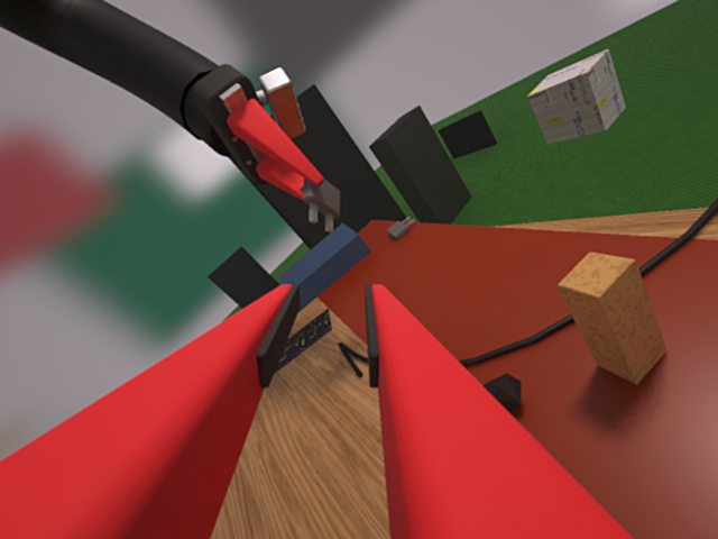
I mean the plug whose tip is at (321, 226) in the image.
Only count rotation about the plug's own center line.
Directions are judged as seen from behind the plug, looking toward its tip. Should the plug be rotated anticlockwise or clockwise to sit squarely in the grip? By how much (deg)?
anticlockwise, 29°
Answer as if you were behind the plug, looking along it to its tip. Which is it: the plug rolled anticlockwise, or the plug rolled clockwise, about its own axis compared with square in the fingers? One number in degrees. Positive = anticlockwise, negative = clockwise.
-29
